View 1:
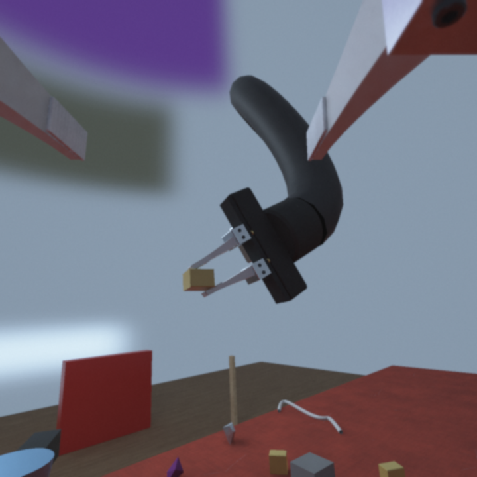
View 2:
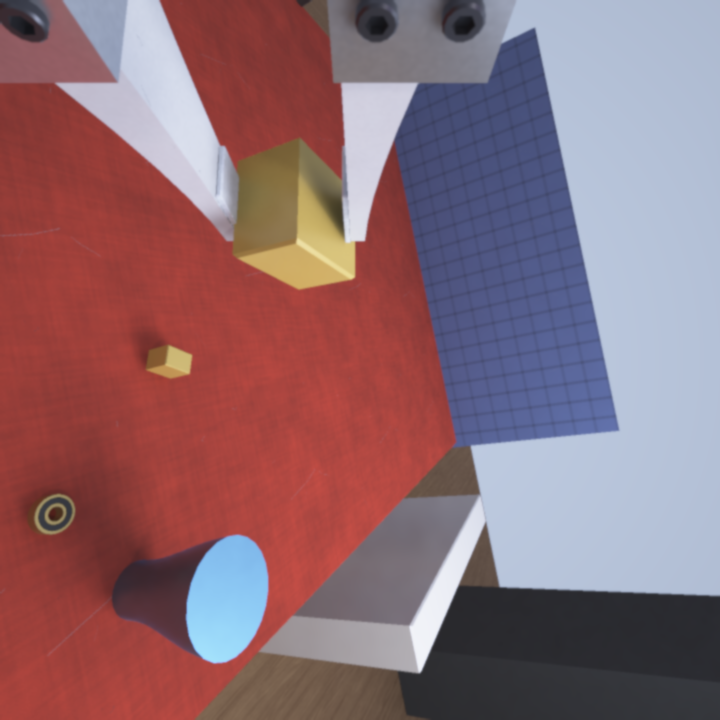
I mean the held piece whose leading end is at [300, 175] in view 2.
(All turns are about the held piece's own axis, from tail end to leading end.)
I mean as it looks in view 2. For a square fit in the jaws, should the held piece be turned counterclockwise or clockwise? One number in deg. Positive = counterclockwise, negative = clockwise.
-28

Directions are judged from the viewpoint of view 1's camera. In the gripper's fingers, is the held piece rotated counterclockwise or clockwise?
clockwise

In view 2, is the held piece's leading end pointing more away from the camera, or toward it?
away
